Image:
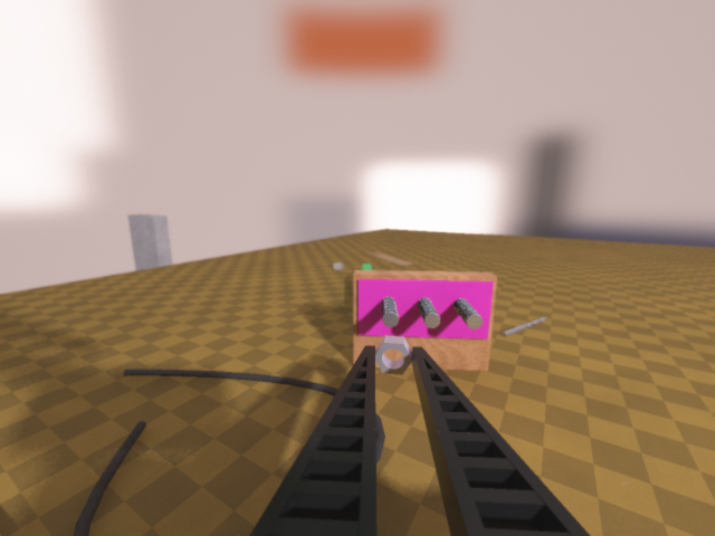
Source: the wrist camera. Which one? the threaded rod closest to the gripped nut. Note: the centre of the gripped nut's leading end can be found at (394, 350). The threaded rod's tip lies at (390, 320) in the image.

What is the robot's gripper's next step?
Swing the gripped nut's back end 6.0° to the right, pivoting on its leading end. Shift the gripped nut 2.3 mm toward the viewer. Then slide it straight on.
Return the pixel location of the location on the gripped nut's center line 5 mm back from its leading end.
(393, 356)
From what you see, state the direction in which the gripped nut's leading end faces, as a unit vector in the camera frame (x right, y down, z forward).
[0.16, -0.21, 0.97]
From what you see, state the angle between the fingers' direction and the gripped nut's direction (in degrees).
6.3°
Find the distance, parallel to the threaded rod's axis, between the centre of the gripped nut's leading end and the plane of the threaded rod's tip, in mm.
27.7 mm
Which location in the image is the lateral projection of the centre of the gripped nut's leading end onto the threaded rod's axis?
(394, 345)
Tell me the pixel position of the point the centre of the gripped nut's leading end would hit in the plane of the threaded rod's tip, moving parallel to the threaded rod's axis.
(390, 324)
